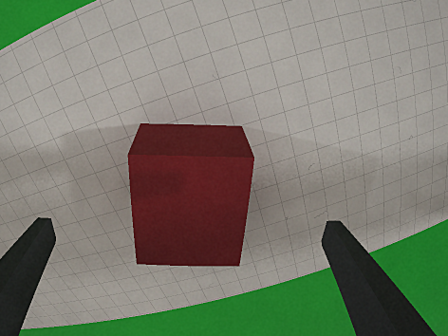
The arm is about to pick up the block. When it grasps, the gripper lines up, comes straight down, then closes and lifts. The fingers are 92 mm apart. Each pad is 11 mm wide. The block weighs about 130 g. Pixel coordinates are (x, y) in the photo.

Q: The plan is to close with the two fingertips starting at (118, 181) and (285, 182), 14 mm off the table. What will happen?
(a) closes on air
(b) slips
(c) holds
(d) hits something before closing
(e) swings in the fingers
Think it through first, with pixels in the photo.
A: Way in: clear.
The fingers overlap it by 26 mm from their tips.
Width at the pads: 55 mm
Once gripped, the pads press on it head-on.
Weight: about 130 g
Center of mass: (189, 195), 4 mm horizontally from the middle of where it's gripped
The pads can hold that.
Answer: c
